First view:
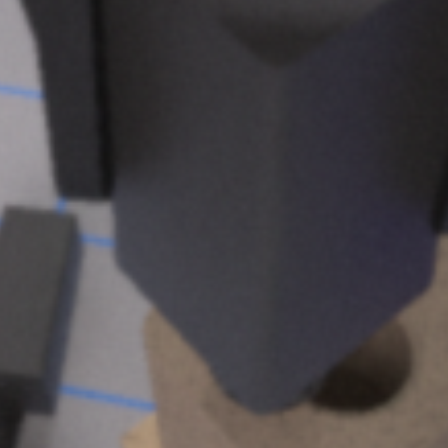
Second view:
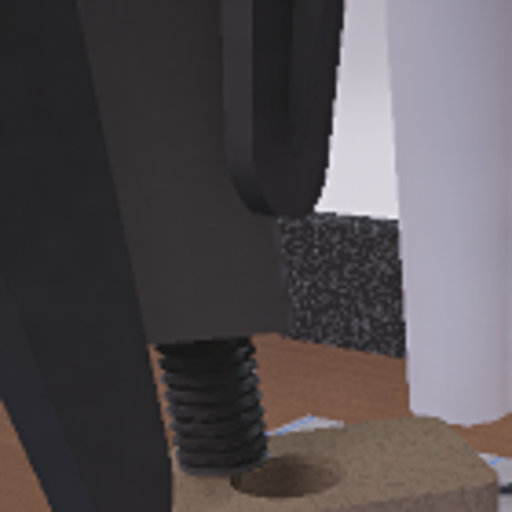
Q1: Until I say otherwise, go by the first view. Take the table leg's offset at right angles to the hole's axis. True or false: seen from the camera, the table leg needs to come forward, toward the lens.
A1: False
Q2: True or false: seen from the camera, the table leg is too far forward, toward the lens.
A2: True
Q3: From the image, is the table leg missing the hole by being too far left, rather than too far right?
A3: Yes
